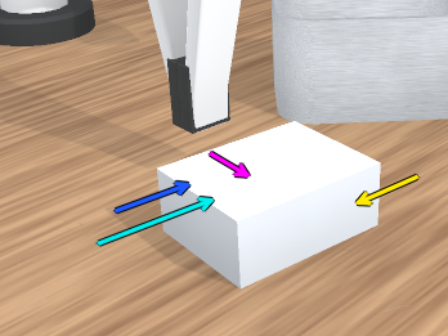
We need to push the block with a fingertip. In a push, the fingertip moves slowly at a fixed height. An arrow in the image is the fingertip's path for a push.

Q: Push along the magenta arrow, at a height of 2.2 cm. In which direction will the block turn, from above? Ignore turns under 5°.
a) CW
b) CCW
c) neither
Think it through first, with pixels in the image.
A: The push goes from (211, 153) to (247, 175).
In the image, it goes mostly right.
The center of mass is at (270, 197). Projected to the push's height, it's at (269, 187).
The push's line passes through the center of mass.
Pushing right, through the center of mass, slides it with almost no turn.
Answer: c
